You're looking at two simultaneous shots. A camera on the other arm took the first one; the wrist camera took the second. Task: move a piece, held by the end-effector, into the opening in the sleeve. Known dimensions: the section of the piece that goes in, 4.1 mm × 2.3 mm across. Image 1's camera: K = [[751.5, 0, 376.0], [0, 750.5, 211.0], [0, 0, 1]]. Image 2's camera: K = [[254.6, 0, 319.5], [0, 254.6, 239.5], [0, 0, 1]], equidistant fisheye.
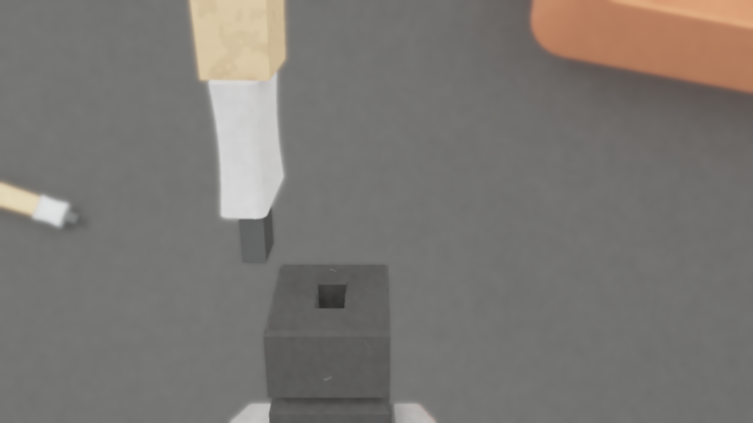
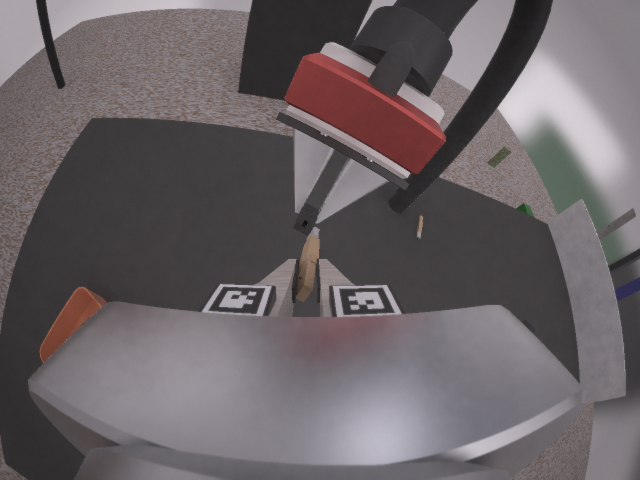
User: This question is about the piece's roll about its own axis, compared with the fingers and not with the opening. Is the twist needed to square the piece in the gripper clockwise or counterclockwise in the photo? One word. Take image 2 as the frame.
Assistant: counterclockwise
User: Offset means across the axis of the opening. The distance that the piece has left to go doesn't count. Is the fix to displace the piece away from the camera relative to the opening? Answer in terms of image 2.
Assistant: No
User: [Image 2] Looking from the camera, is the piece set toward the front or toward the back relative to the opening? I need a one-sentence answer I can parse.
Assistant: It is set toward the back.
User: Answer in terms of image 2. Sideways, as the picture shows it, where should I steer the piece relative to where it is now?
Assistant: Further left
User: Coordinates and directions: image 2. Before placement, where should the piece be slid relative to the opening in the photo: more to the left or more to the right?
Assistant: It should be slid more to the left.
